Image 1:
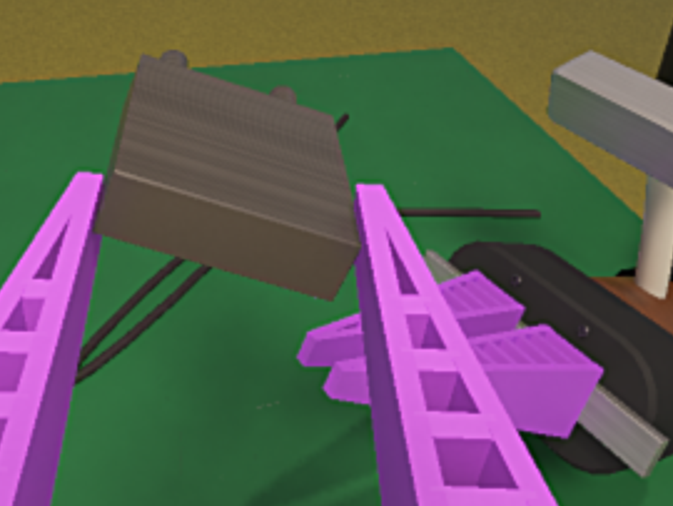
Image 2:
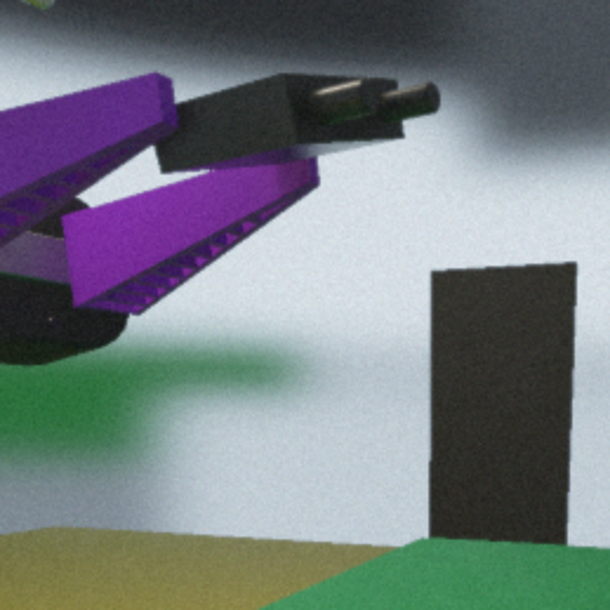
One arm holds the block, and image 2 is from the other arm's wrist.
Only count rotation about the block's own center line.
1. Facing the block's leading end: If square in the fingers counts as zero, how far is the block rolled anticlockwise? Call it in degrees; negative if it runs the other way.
18.3
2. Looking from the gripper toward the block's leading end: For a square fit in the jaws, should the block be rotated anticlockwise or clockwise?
anticlockwise
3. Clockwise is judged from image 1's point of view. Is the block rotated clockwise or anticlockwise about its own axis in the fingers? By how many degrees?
18.3° clockwise
